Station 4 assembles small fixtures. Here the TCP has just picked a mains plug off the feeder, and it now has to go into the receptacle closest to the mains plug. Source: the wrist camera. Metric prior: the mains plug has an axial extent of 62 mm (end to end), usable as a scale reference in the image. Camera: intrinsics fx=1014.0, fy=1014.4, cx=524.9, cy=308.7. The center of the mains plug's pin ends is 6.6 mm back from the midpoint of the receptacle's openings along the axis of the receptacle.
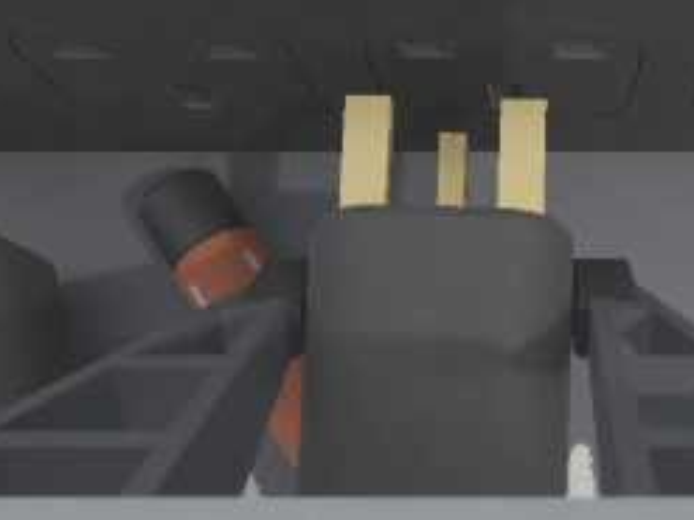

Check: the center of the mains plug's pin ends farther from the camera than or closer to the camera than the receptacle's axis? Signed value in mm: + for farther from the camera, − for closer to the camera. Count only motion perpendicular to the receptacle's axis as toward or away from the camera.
2.0
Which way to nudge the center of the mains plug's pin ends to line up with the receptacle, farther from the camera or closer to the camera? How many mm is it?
Closer, 2.0 mm
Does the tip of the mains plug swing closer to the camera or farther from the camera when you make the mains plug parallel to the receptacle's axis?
Farther
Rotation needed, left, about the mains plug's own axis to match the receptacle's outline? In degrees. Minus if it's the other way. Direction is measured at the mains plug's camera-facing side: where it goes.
0
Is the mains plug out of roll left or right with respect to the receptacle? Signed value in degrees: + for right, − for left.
0
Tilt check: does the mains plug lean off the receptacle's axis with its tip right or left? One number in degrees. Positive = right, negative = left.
1
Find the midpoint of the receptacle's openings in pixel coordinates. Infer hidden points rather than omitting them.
(505, 77)
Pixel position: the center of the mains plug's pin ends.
(451, 122)
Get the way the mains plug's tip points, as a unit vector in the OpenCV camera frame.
[0.03, -0.99, 0.16]
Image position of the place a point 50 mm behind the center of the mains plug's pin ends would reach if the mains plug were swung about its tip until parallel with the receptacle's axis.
(447, 453)
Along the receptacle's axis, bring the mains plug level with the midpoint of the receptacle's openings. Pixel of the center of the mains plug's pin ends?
(452, 81)
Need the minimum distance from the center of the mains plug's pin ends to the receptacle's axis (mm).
8.3 mm
